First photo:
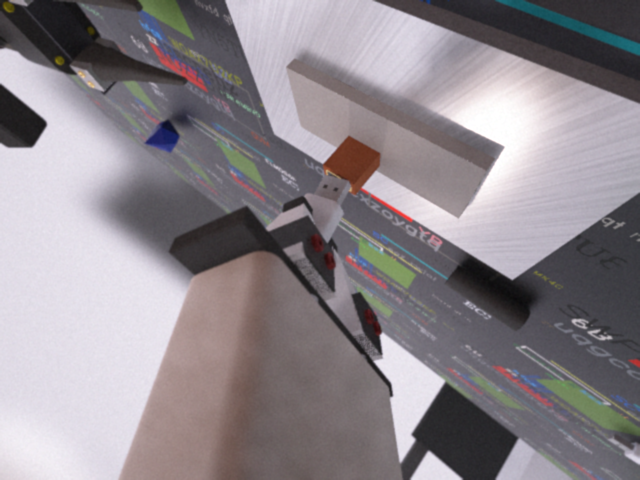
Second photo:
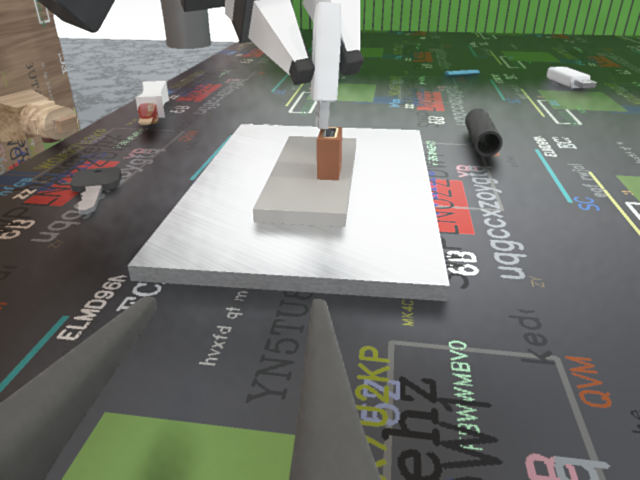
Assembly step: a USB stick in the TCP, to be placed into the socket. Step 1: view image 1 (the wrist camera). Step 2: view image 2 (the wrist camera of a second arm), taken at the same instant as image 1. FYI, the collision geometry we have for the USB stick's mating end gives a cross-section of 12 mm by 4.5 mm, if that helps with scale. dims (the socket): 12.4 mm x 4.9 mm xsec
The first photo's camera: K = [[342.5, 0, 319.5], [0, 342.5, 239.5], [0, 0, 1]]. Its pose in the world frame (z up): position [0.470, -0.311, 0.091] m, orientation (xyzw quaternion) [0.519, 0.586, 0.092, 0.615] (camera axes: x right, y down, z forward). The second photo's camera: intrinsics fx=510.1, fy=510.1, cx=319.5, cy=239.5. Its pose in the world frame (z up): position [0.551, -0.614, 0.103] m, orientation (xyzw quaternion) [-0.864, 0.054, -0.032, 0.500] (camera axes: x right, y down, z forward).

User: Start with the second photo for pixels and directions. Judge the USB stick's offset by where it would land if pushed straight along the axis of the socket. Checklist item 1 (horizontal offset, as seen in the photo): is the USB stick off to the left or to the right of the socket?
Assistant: Left

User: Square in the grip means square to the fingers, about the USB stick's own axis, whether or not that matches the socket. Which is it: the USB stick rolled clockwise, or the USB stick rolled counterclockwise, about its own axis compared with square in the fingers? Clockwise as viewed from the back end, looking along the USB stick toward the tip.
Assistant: Clockwise

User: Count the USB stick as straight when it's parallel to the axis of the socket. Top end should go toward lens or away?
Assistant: toward

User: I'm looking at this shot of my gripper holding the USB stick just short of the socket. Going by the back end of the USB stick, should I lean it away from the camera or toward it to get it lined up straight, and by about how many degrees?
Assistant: Toward the camera, 10°

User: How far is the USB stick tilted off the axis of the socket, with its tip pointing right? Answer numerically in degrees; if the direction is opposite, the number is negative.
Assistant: -3

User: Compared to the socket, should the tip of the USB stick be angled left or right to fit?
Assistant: Right.

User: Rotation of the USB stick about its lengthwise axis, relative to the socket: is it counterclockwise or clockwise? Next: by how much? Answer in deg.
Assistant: Counterclockwise, 13 deg

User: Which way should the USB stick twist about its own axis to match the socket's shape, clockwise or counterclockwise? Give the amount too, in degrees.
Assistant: Clockwise, 13 deg

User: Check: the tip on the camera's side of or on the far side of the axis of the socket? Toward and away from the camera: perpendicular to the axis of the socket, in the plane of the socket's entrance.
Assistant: Far side
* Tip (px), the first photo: (338, 180)
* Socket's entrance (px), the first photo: (338, 180)
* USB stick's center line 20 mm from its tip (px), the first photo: (316, 218)
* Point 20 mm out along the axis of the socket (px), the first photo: (310, 213)
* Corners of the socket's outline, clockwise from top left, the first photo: (327, 170), (349, 184), (350, 190), (328, 176)
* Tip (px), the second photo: (321, 127)
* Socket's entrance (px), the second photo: (330, 132)
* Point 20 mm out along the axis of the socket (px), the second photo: (330, 86)
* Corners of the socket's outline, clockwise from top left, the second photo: (325, 128), (336, 128), (334, 137), (323, 136)
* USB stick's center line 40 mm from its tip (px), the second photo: (326, 30)
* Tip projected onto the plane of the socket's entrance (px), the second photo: (321, 131)
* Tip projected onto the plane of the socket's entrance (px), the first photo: (340, 177)

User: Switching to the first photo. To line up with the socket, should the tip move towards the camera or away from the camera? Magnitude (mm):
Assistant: Away, 4.0 mm

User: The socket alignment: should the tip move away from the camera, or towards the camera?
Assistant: Away
